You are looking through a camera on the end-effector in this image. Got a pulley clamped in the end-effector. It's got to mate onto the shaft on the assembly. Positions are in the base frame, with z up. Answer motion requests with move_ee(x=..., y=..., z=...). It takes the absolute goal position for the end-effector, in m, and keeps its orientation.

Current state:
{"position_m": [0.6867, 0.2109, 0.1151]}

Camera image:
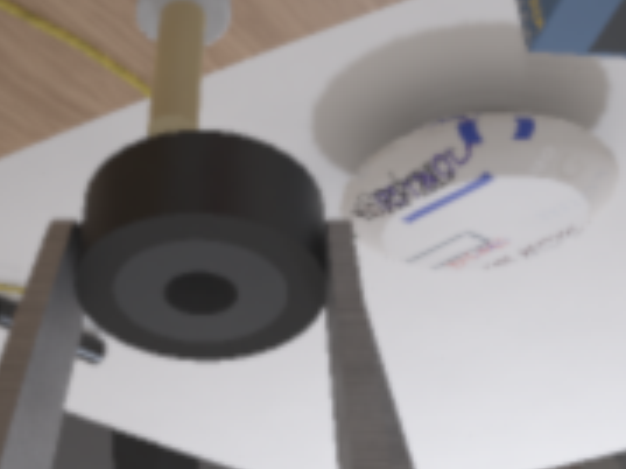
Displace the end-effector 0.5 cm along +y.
move_ee(x=0.6867, y=0.2159, z=0.1151)
